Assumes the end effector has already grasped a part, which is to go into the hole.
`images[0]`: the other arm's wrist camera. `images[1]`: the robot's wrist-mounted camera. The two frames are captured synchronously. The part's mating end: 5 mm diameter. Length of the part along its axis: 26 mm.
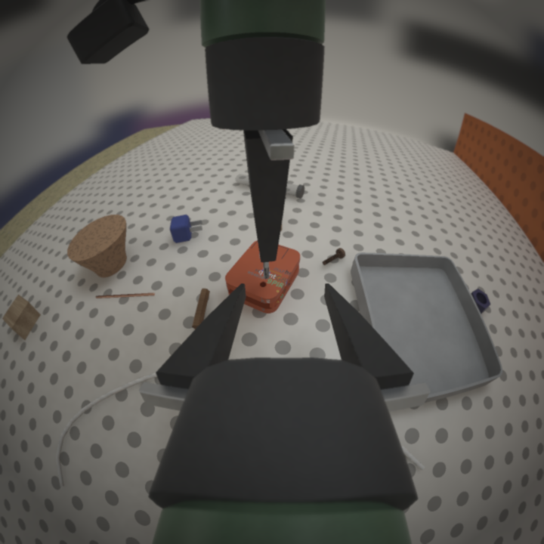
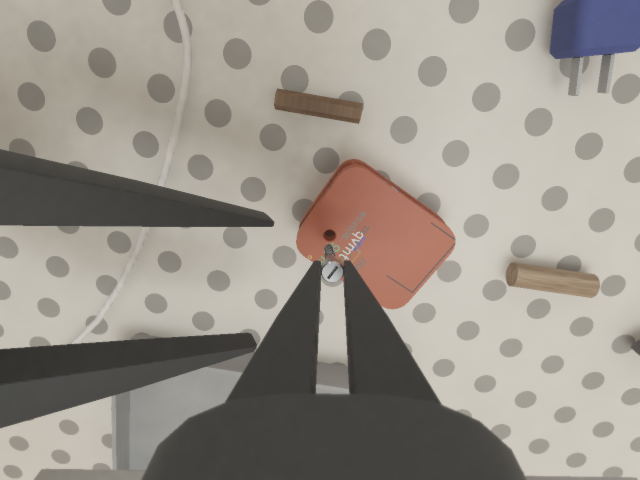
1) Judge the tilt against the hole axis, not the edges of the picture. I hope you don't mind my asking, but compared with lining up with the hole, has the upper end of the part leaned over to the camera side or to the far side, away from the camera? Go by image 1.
Far side

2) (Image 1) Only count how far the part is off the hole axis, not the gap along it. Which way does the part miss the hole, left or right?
right

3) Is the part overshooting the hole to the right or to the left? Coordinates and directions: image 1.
right
